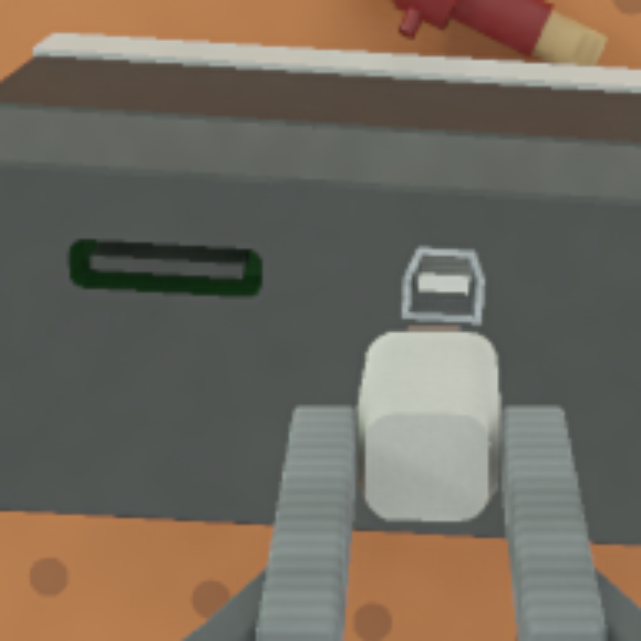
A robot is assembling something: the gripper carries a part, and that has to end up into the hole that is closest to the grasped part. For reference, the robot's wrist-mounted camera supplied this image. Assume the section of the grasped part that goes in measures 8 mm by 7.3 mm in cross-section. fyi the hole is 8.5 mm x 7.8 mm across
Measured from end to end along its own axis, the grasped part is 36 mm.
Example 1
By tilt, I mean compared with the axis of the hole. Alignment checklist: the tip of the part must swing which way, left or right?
left
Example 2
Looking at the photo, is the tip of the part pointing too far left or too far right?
It's pointing too far right.
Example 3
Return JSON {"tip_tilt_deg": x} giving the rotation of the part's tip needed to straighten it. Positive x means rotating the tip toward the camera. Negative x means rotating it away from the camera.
{"tip_tilt_deg": 2}
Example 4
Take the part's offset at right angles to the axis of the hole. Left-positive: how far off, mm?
1.7 mm
